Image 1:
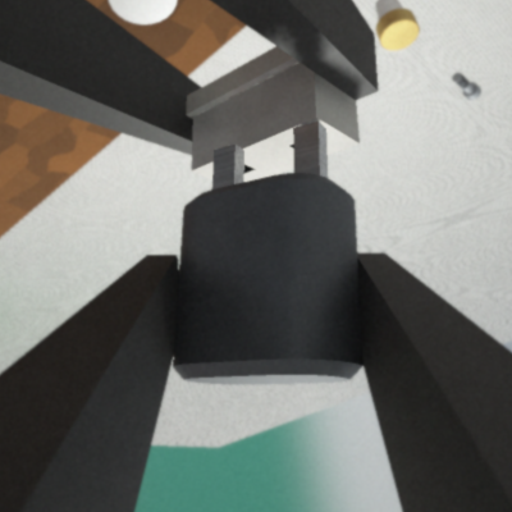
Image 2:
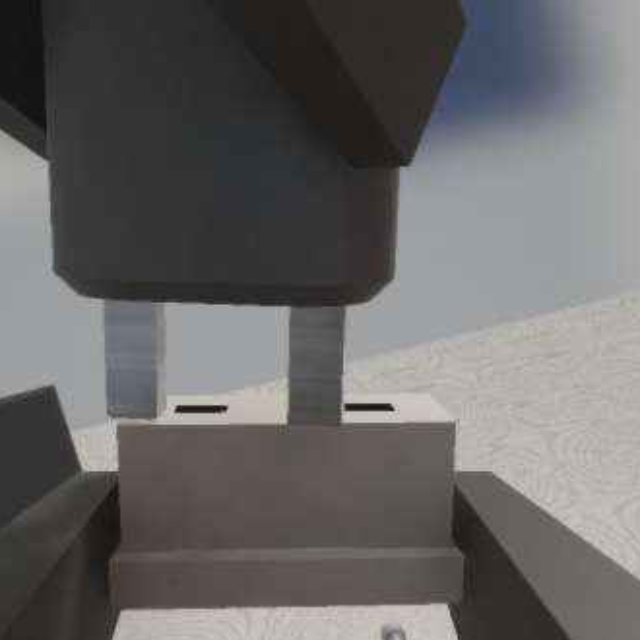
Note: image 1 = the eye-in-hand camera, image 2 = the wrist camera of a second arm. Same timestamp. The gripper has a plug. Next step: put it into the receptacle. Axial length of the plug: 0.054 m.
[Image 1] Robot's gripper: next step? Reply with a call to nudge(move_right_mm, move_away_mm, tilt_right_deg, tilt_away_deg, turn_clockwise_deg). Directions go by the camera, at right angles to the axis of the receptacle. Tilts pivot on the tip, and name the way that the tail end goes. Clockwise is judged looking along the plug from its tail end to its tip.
nudge(0.8, 12.5, 1, 0, -10)
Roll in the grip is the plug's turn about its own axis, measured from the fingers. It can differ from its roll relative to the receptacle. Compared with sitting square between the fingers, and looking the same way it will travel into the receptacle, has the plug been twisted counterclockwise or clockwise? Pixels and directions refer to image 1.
counterclockwise
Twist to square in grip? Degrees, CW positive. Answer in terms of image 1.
+31.2°
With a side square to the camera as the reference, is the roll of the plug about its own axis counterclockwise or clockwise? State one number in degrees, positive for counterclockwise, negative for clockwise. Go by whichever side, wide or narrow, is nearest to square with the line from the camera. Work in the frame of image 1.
31.4
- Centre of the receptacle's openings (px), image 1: (271, 158)
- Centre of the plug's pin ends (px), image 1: (268, 137)
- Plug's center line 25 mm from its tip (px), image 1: (266, 239)
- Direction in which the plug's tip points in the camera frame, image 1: [0.01, -0.93, 0.36]
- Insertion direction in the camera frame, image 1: [-0.01, -0.93, 0.36]
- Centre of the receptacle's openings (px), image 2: (284, 408)
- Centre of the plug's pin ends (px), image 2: (225, 420)
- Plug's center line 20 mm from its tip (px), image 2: (225, 252)
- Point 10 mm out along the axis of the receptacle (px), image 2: (284, 332)
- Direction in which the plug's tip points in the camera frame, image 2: [-0.02, 0.97, 0.23]
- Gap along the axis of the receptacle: 1 mm
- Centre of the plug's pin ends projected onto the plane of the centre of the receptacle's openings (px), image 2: (225, 426)
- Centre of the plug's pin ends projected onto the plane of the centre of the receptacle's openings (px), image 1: (268, 135)
